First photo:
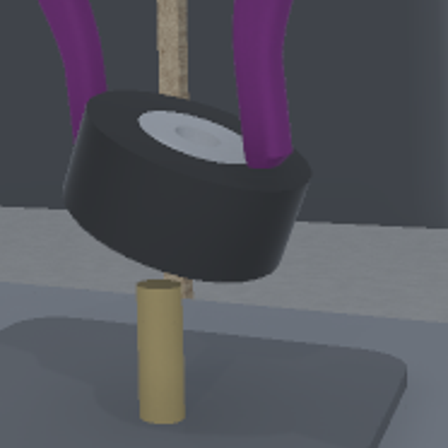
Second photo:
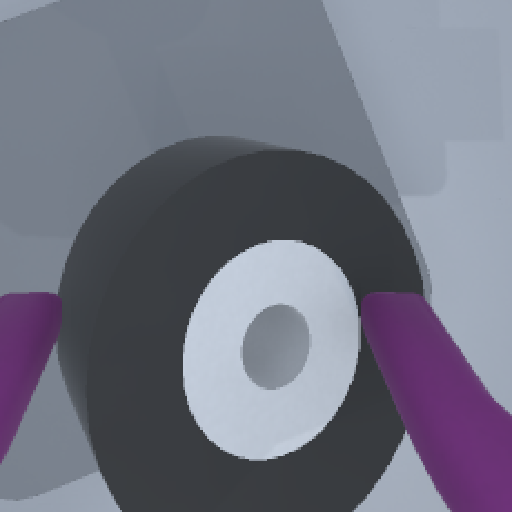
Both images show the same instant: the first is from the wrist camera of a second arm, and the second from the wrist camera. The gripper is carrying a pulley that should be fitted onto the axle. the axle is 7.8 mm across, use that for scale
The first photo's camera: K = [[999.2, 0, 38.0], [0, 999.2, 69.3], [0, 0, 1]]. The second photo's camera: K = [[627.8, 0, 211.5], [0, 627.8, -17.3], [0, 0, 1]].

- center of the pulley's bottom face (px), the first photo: (169,223)
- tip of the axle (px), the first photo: (159,284)
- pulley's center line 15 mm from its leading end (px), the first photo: (194,147)
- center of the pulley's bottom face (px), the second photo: (211,293)
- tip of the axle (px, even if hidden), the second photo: (222,306)
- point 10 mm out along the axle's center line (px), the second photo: (224,336)
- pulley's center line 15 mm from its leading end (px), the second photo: (267,338)
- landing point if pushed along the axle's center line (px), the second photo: (210,269)
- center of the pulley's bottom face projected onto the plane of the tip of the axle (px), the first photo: (171,277)
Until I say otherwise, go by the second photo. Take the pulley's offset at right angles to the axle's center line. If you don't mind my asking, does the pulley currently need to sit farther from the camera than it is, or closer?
farther
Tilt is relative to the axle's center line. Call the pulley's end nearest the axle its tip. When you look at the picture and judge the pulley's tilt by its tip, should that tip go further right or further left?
The tip should go further right.
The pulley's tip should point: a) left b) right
b
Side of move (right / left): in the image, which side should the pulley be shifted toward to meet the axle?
Right
